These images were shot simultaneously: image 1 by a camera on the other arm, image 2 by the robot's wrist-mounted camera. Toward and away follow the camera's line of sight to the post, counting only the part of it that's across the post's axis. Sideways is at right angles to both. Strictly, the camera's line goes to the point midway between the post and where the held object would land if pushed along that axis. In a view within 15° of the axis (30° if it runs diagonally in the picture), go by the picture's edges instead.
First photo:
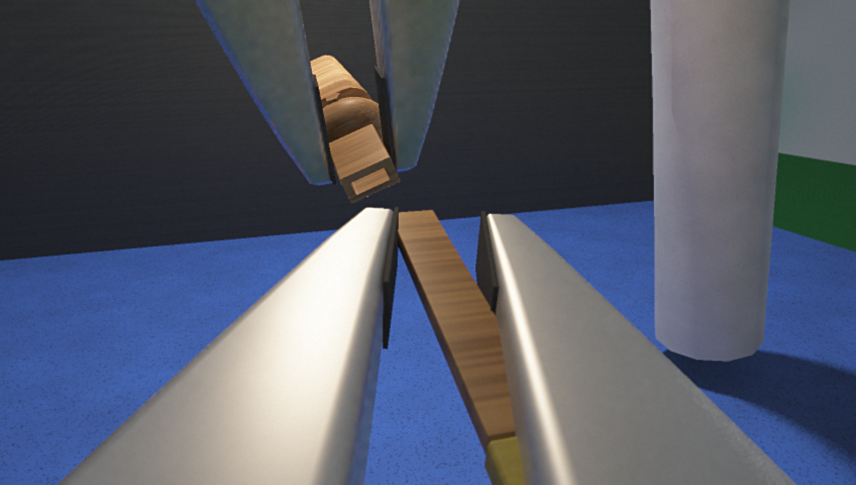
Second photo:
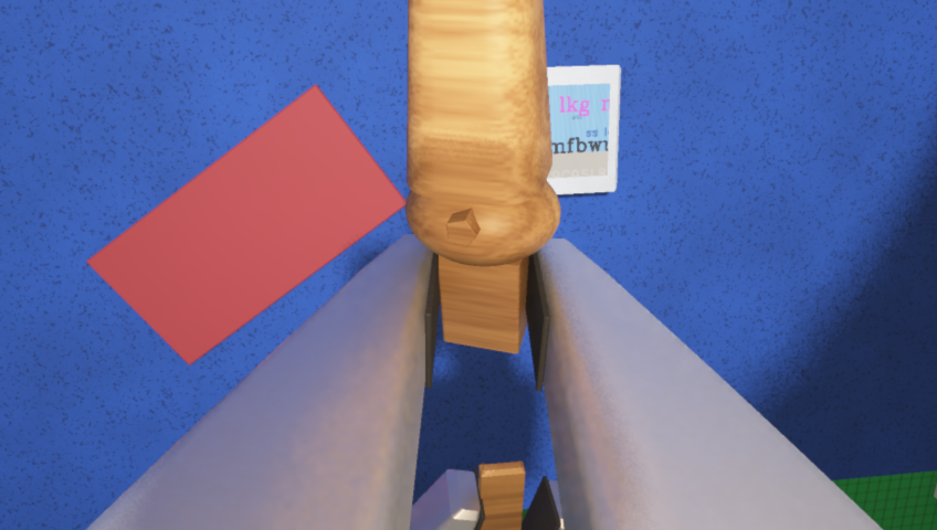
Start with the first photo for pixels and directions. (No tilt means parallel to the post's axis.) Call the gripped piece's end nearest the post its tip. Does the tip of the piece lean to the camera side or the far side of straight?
It leans to the far side, by 9°.
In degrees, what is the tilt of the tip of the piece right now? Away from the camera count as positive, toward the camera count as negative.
+9°
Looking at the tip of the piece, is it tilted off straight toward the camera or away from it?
Away
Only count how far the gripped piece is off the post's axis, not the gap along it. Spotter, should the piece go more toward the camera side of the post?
Yes
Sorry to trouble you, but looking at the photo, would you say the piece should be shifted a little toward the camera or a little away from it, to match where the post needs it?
toward
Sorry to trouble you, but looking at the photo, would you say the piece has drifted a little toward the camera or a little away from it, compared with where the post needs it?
away
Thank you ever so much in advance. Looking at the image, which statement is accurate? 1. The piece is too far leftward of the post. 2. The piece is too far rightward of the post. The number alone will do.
1
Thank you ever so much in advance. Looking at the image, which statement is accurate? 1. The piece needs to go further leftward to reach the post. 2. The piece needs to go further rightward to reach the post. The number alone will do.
2
